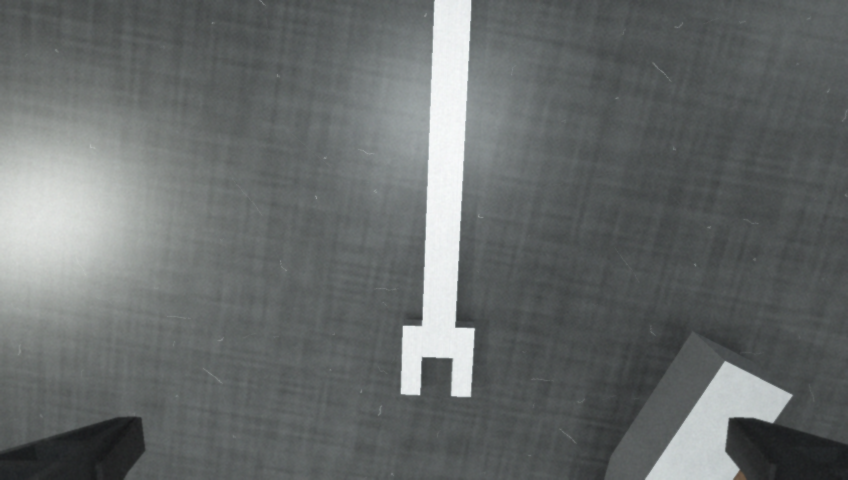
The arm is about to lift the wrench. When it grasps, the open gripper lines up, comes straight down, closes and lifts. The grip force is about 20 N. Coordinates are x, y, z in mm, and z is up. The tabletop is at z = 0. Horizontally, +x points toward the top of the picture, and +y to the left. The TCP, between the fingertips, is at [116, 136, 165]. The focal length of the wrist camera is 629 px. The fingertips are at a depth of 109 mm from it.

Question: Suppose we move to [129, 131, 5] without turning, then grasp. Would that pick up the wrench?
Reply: Yes.
